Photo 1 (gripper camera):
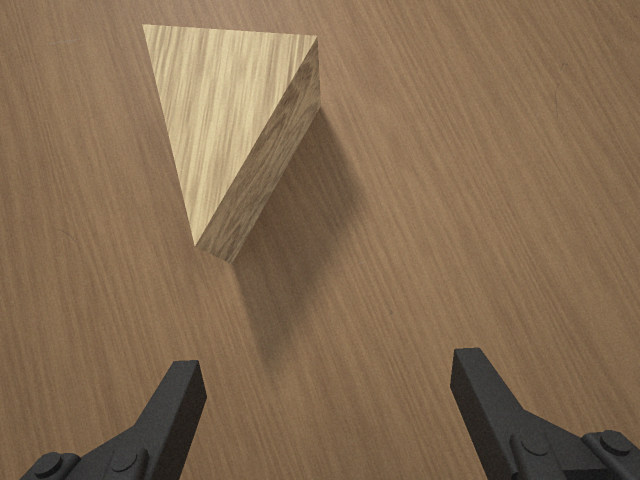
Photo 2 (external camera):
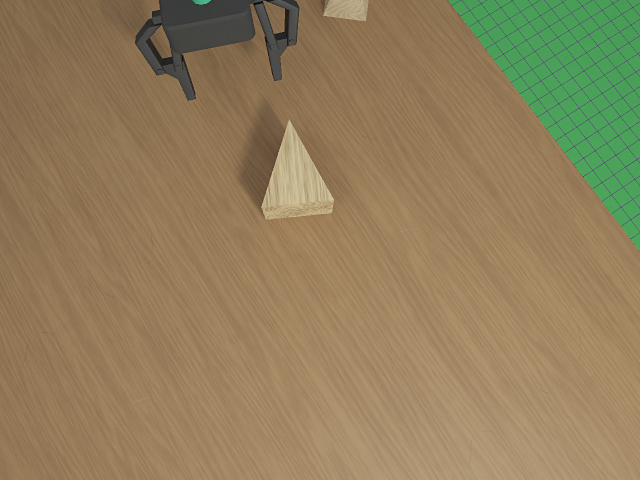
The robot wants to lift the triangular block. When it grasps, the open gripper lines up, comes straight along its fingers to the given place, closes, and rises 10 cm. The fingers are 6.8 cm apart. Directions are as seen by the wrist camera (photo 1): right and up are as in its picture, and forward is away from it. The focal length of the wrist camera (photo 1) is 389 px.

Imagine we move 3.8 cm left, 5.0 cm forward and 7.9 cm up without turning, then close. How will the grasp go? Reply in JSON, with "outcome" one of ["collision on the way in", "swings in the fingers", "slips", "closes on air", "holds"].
{"outcome": "holds"}
